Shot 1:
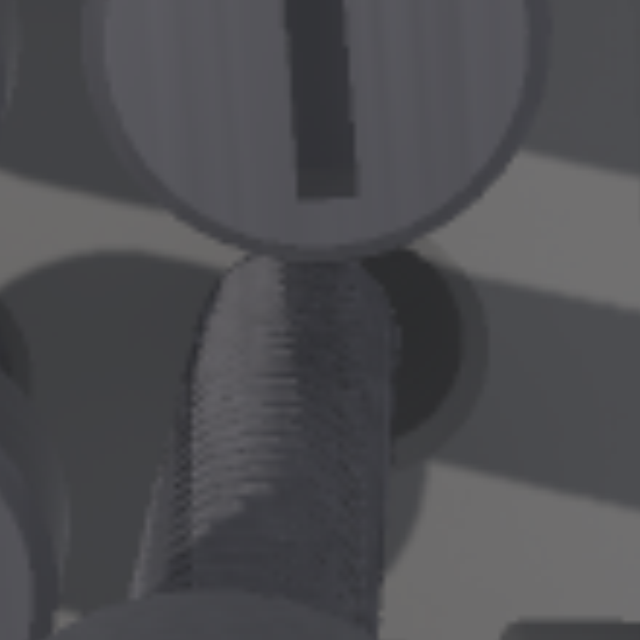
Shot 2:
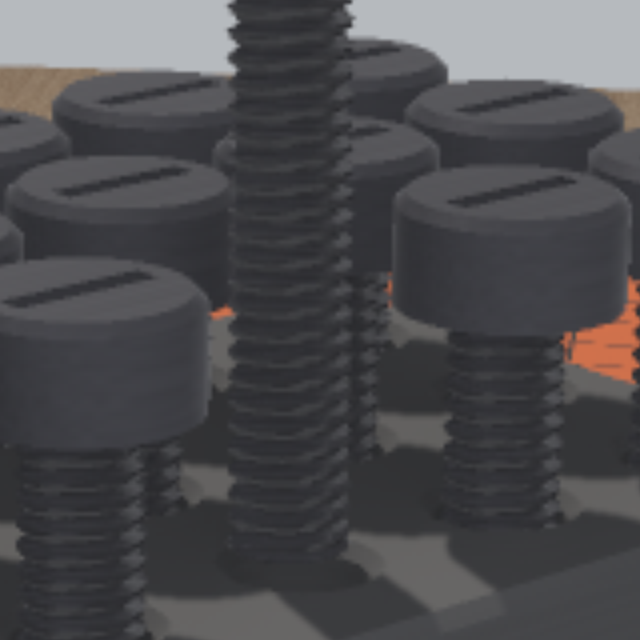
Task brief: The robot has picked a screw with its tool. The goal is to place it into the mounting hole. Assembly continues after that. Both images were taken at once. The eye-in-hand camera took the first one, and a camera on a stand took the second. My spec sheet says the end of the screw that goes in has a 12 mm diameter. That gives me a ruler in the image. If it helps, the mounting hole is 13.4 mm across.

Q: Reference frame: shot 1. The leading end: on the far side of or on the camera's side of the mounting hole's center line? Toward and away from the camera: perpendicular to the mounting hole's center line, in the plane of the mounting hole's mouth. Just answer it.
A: camera's side

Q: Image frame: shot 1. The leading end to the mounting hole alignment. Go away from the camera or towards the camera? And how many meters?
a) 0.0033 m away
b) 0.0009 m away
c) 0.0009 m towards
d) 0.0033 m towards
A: b

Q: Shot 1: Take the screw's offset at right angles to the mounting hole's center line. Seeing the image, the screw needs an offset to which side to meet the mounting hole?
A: The right

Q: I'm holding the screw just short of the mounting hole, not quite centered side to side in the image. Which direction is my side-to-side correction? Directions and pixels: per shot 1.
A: Rightward.

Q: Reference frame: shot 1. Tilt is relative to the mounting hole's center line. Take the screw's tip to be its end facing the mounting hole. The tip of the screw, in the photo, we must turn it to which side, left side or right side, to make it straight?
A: left
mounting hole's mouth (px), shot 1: (349, 349)
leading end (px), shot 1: (297, 337)
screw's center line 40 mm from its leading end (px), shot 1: (257, 591)
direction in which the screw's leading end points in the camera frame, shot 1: [0.06, -0.28, 0.96]
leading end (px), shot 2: (288, 547)
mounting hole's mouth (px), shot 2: (300, 562)
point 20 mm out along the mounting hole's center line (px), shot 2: (303, 360)
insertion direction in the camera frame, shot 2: [0.00, 0.92, 0.38]
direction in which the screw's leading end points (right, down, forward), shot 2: [0.01, 0.94, 0.34]
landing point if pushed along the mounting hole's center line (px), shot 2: (288, 552)
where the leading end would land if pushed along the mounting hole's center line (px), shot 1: (297, 334)
